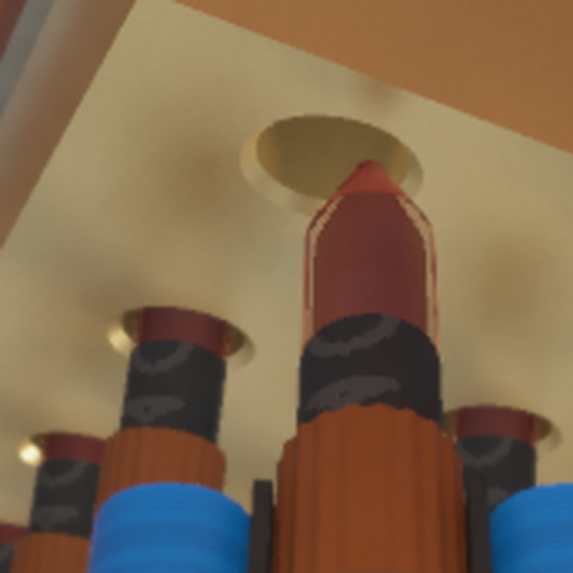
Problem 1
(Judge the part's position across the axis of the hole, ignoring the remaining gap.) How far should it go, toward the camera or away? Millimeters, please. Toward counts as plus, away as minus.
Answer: -4.9 mm
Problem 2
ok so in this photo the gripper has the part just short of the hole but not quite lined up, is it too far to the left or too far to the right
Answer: too far to the right
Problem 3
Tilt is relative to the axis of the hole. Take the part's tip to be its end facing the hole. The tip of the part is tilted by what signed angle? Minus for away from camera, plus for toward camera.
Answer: -21.6°
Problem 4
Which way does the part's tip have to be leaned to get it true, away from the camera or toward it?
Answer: Toward
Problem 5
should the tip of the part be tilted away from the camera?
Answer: no
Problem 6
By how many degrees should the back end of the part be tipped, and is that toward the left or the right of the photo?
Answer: 3.4°, toward the left.
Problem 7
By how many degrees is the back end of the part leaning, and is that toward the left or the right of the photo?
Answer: 3.4°, toward the right.
